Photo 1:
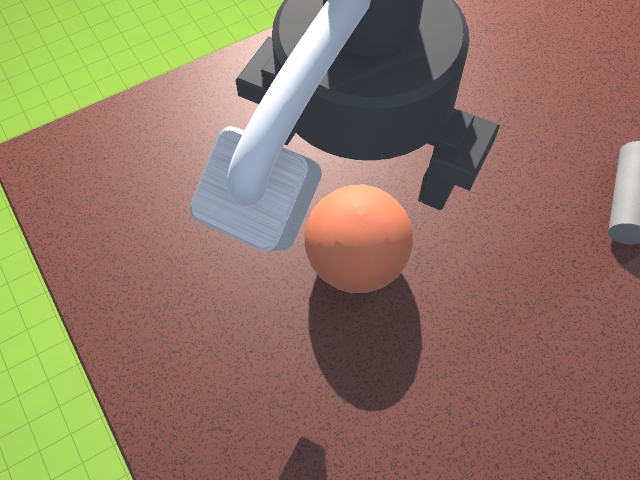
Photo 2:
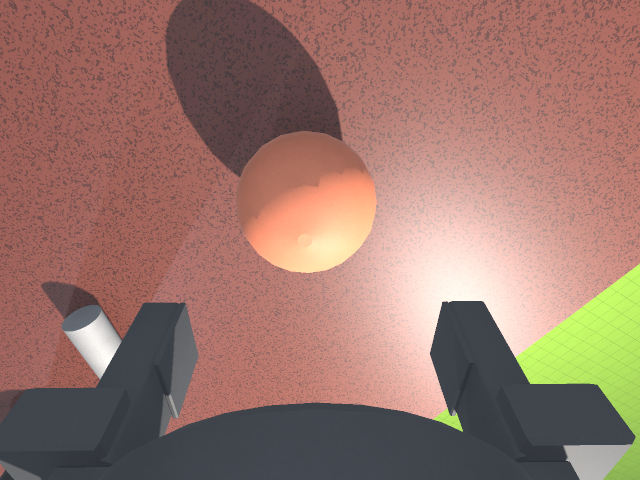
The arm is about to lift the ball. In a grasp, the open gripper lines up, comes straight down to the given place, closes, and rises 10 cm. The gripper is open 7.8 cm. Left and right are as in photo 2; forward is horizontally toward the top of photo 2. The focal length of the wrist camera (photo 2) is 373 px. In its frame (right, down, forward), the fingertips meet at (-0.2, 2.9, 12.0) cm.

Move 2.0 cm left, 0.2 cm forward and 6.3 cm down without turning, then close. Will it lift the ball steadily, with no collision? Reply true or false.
false

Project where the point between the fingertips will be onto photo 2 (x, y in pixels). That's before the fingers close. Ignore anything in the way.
(270, 224)
